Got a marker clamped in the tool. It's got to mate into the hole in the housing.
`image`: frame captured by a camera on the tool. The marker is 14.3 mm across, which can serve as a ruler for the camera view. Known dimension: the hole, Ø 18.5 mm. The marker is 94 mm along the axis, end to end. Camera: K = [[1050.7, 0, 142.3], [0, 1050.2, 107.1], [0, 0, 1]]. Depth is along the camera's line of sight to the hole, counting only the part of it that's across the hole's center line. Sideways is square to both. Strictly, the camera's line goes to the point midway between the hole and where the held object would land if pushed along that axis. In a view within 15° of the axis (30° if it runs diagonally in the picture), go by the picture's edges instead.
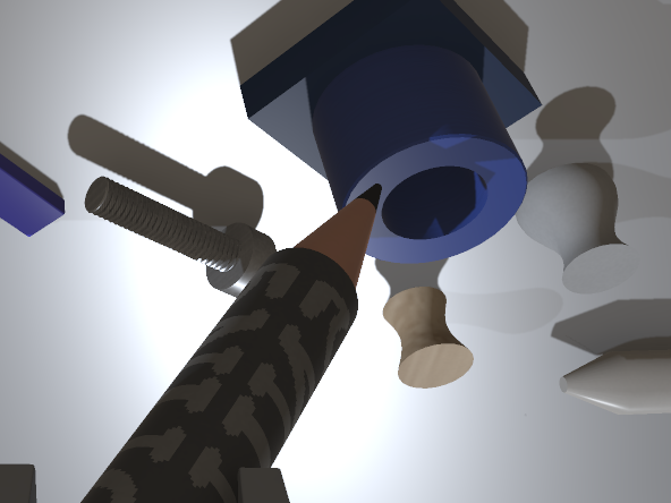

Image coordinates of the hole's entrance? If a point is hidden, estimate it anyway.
[434, 204]

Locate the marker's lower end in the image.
[377, 187]

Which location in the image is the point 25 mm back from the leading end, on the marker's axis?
[327, 263]

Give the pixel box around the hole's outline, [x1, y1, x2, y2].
[381, 166, 487, 239]

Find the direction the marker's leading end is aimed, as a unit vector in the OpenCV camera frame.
[0.47, -0.37, 0.80]

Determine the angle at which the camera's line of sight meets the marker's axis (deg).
31°

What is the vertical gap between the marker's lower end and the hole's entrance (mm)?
4.8 mm

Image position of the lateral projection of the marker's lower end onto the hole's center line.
[443, 224]

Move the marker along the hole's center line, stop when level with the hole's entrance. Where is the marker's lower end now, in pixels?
[370, 166]

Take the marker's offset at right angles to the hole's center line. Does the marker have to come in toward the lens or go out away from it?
out

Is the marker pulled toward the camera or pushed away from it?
pulled

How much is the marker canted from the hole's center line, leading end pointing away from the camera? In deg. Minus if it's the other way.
29

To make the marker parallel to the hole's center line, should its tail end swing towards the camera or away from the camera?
away

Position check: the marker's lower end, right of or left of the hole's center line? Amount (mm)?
left, 7.7 mm

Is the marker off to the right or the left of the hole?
It's off to the left.

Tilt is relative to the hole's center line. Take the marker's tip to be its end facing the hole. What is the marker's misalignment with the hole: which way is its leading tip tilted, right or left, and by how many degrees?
Right, 23 degrees

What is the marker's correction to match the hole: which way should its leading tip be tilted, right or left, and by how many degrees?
Left, 23 degrees
